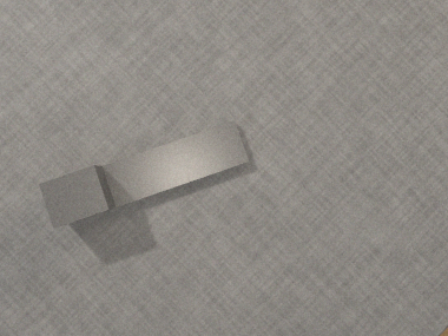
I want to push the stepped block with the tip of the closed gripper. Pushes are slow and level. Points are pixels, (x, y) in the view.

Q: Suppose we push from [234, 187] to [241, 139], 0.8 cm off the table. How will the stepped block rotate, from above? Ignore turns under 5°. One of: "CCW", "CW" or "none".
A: CCW
